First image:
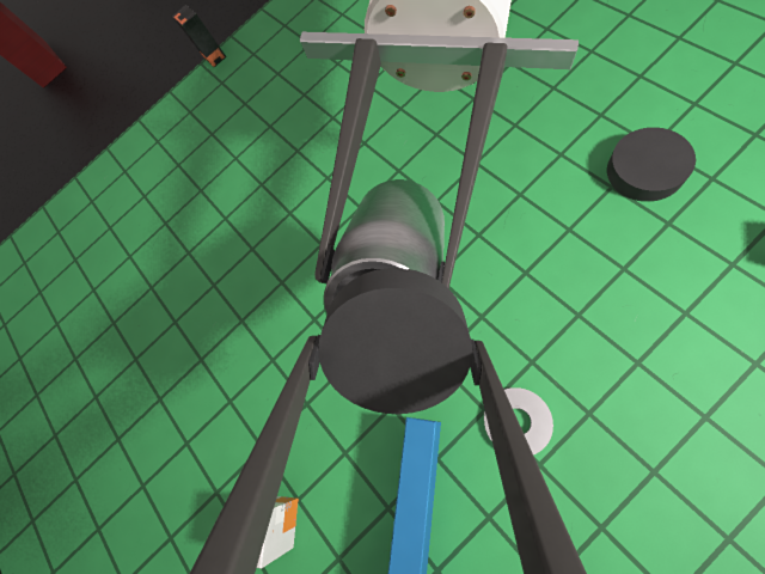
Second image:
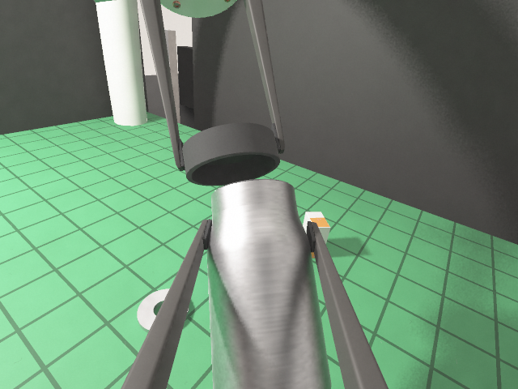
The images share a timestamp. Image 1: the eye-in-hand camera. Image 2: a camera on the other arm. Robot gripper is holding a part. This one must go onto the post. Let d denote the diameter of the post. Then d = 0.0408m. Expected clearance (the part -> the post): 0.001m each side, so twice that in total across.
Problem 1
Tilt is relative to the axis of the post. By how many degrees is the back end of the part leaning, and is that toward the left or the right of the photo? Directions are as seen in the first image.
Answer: 5°, toward the right.
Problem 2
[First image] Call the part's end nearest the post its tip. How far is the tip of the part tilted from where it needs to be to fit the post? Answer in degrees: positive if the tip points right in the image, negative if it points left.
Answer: -5°
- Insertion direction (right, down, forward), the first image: [0.14, -0.51, 0.85]
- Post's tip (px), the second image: (252, 193)
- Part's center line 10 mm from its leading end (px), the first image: (394, 348)
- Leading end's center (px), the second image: (234, 171)
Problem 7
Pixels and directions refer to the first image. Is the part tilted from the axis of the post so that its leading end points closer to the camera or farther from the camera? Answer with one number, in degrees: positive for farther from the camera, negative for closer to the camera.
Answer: 5
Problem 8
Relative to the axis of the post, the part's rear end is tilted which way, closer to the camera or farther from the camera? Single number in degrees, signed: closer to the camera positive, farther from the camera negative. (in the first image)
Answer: 5
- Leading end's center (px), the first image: (395, 331)
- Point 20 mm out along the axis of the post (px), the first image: (367, 342)
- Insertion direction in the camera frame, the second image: [0.10, 0.95, -0.29]
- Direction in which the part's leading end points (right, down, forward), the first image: [0.04, -0.45, 0.89]
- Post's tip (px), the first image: (376, 308)
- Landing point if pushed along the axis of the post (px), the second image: (236, 194)
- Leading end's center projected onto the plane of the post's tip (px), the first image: (399, 311)
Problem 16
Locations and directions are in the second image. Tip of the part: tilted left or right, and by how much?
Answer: Right by 6°
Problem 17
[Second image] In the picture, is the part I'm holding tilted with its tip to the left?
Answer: No
